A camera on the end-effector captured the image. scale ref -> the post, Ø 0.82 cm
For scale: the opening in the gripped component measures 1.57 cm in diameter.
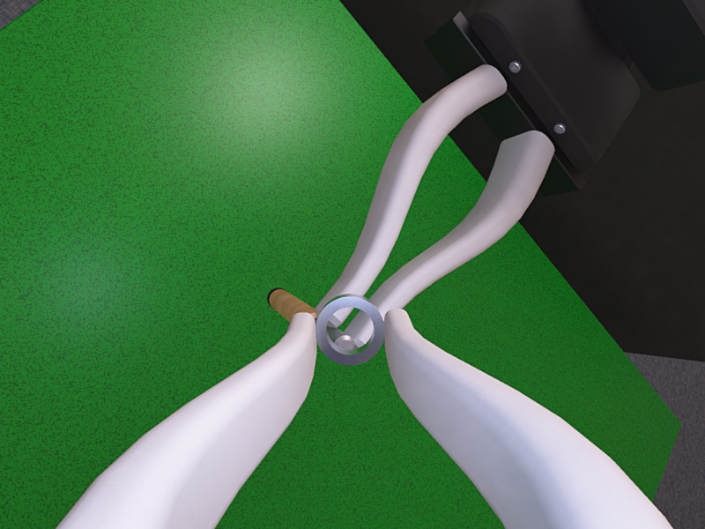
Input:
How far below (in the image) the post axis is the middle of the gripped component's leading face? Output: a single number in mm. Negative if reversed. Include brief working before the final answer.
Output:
Leading end at (350, 326), post at (345, 347)
Gap along the axis ≈ 5.4 mm
Pushed straight on, it lands at (344, 323)
Its miss has a component of 24.2 px up in the image
Scale that way ≈ 2.81 px/mm
Offset = 24.2 / 2.81 = 8.6 mm
=> -8.6

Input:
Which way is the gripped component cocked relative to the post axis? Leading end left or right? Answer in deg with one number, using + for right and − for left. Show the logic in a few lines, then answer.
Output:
Leading end at (350, 326)
10 mm back along its center line: (350, 332)
If it were straight, that would be at (360, 333)
The difference has a component of 10.1 px left
At about 2.94 px/mm, that's 10.1 / 2.94 = 3.4 mm
Its rear end leans asin(3.4 / 10) = 20° that way, so its leading end points right
=> +20

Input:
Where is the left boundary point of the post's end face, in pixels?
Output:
(337, 348)

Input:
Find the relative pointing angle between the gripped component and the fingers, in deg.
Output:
7°

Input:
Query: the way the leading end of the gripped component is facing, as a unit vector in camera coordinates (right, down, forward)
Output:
[-0.01, -0.07, 1.00]

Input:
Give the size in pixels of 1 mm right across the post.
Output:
2.7

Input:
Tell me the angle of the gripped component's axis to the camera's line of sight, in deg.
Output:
11°
